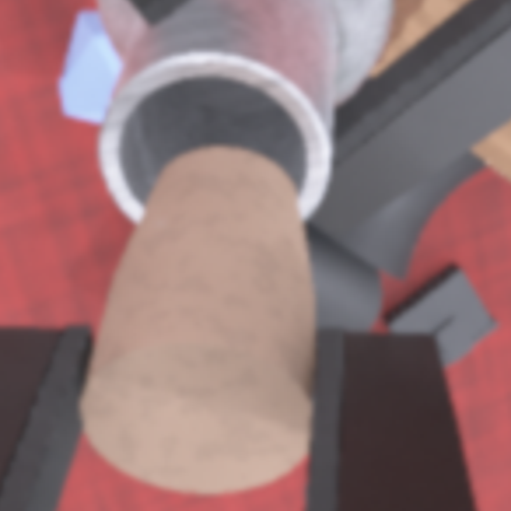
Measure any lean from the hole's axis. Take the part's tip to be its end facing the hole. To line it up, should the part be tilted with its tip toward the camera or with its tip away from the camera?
Tilt it 9.5° with its tip away from the camera.
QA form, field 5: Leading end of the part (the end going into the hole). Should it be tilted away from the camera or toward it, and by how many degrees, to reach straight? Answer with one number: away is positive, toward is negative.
9.5°
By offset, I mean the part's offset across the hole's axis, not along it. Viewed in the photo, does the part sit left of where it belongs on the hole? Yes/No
No
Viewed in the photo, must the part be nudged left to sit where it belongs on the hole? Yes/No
Yes
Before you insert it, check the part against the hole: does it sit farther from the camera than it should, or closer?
Farther
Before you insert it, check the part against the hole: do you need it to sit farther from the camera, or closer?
Closer
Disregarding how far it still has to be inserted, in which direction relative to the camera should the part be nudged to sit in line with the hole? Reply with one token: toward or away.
toward
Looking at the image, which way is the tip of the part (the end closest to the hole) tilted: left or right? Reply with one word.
left
